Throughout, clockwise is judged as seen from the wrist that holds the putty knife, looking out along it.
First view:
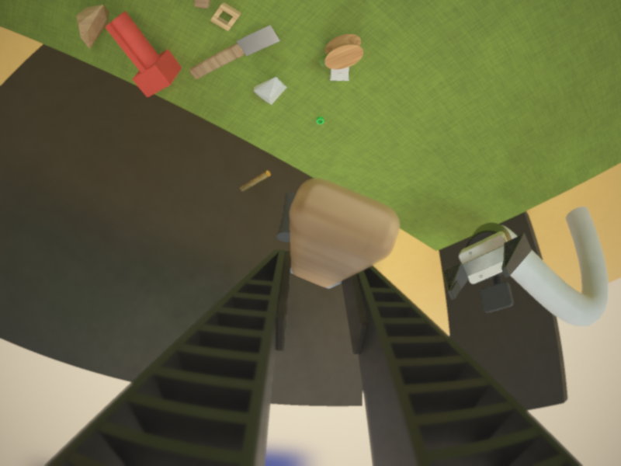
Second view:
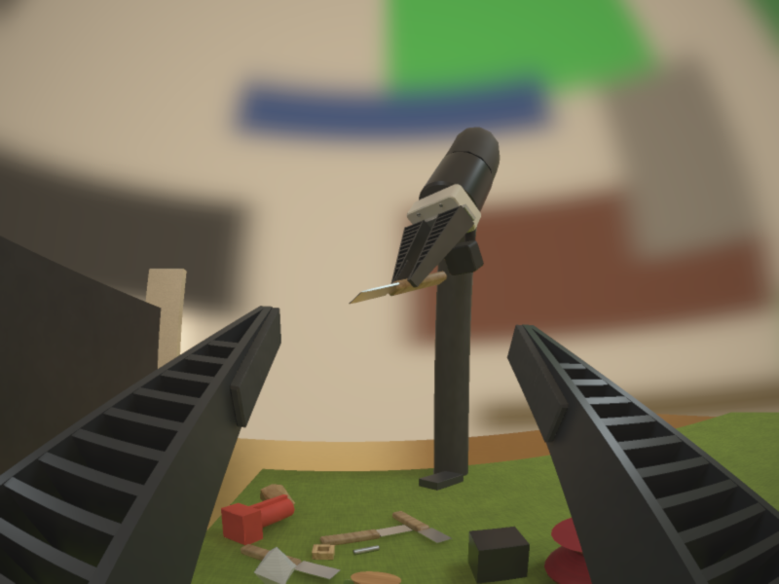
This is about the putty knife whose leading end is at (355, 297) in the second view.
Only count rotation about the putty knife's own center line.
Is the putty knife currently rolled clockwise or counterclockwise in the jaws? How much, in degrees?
Clockwise, 19°
